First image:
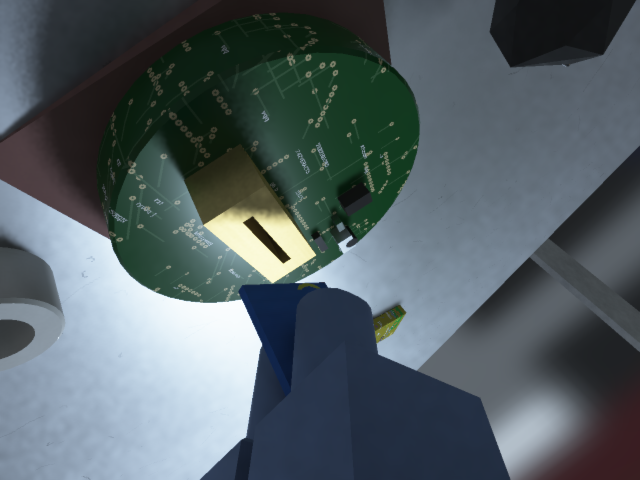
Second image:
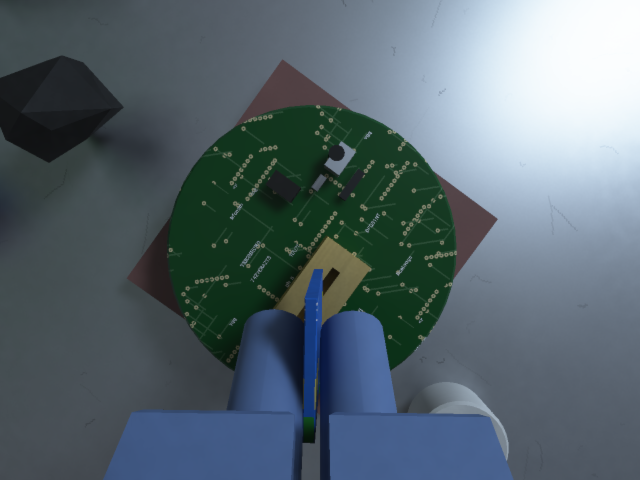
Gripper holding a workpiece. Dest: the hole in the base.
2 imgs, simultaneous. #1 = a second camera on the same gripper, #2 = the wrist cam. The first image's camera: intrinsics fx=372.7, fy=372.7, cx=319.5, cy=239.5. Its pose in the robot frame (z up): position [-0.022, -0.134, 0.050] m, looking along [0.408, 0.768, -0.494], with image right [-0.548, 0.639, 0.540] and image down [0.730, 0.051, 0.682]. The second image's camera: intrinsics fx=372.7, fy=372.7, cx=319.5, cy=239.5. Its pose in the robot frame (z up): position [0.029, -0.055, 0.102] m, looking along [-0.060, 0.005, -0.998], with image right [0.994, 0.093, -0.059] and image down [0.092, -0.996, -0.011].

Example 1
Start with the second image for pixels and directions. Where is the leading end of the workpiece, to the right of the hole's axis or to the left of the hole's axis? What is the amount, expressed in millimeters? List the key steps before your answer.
Leading end at (317, 317), hole at (310, 305)
Gap along the axis ≈ 11.6 mm
Pushed straight in, it lands at (317, 306)
Its miss has a component of 7.0 px right
Scale that way ≈ 3.61 px/mm
Offset = 7.0 / 3.61 = 1.9 mm
Final answer: right, 1.9 mm
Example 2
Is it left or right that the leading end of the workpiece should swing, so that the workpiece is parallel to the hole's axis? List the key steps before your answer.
Leading end at (317, 317)
30 mm back along its center line: (310, 367)
If it were straight, that would be at (318, 362)
The difference has a component of 8.1 px left
At about 6.04 px/mm, that's 8.1 / 6.04 = 1.3 mm
Its tail end leans asin(1.3 / 30) = 2° that way, so its leading end points right
Final answer: left
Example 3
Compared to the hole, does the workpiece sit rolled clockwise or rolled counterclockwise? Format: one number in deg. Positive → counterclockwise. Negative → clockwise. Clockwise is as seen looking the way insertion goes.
35
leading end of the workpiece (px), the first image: (285, 285)
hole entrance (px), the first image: (269, 242)
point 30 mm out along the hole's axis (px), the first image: (329, 351)
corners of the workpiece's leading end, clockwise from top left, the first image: (241, 284), (324, 281), (320, 287), (237, 290)
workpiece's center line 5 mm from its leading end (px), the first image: (294, 303)
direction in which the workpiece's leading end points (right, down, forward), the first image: [-0.47, -0.70, 0.54]
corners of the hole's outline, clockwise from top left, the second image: (332, 267), (340, 272), (288, 344), (280, 338)
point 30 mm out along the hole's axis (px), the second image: (308, 338)
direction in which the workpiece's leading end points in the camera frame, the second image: [0.03, -0.07, 1.00]
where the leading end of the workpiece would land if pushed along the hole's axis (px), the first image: (265, 248)
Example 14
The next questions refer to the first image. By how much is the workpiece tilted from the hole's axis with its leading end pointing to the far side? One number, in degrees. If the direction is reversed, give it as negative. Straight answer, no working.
3
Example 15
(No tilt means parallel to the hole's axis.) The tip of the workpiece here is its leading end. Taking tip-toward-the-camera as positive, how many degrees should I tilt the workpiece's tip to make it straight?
3 degrees
